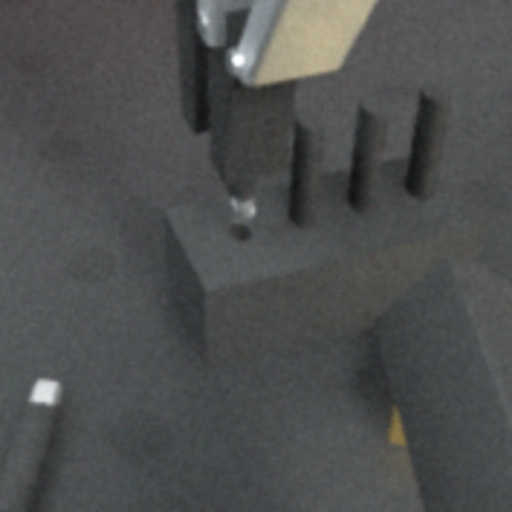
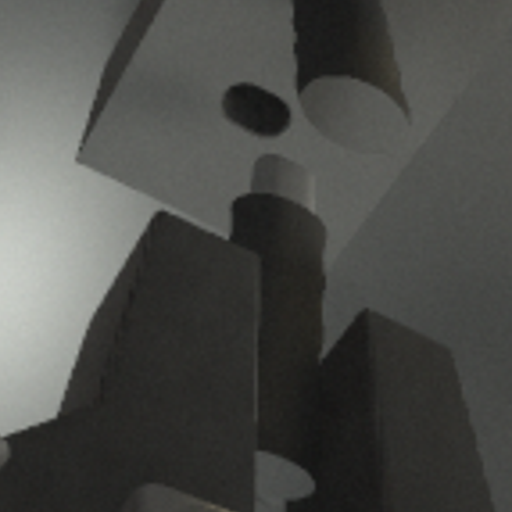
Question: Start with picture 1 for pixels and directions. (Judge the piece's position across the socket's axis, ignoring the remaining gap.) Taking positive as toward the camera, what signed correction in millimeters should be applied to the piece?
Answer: -3.5 mm
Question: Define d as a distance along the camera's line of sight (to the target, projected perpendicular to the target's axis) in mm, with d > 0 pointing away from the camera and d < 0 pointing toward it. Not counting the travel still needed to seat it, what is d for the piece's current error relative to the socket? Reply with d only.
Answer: -3.5
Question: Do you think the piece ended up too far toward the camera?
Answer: Yes
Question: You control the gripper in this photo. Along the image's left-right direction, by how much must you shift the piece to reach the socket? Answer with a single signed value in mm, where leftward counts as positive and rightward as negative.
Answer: +0.8 mm
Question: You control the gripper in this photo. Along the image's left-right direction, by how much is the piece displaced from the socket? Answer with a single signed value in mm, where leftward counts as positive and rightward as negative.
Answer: -0.8 mm
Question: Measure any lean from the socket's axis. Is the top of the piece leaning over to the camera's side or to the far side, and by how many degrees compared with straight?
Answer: To the camera's side, 6 degrees.
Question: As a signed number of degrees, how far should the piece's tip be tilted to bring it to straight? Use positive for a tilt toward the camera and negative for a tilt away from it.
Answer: +6°
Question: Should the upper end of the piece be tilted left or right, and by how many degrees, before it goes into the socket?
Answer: Right, 9 degrees
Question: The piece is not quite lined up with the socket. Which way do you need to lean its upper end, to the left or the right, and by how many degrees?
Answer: To the right, 9°
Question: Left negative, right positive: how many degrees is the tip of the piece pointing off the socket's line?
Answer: 9°
